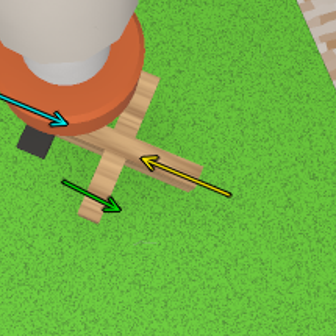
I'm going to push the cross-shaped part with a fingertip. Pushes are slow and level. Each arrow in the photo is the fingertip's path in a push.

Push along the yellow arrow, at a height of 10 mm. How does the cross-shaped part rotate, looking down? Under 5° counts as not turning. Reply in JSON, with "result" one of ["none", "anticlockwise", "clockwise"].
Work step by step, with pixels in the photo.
The push goes from (229, 195) to (142, 158).
In the photo, it goes mostly left.
The center of mass is at (118, 147).
The push's line passes through the center of mass.
Pushing left, through the center of mass, slides it with almost no turn.
Answer: {"result": "none"}
